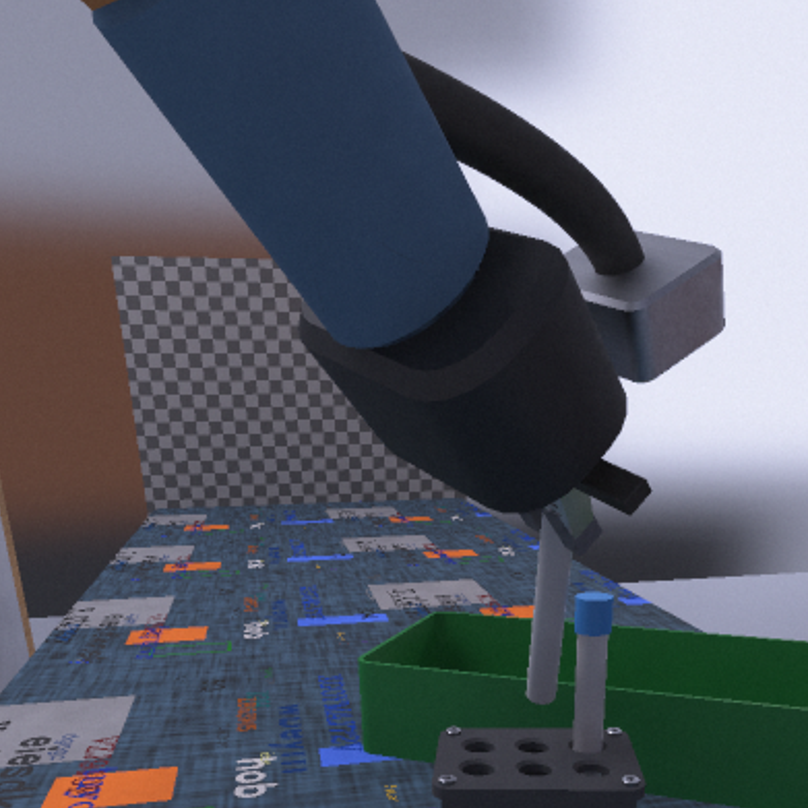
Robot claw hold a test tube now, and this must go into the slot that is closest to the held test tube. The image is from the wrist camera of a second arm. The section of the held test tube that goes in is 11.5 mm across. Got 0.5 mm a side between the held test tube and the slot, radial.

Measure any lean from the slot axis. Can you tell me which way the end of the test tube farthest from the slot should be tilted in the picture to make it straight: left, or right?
Left

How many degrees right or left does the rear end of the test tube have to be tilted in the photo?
4° left.

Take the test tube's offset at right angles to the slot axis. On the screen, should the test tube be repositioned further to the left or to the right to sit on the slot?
It should be repositioned further to the left.

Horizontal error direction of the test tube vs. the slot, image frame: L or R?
R

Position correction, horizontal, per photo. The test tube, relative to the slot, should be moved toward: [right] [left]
Left

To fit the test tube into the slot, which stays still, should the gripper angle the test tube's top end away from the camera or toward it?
Angle the top end 16 degrees away from the camera.

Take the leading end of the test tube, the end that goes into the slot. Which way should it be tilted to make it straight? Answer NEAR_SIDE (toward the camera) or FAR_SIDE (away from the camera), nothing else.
NEAR_SIDE

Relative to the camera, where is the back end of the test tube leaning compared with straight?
Toward the camera
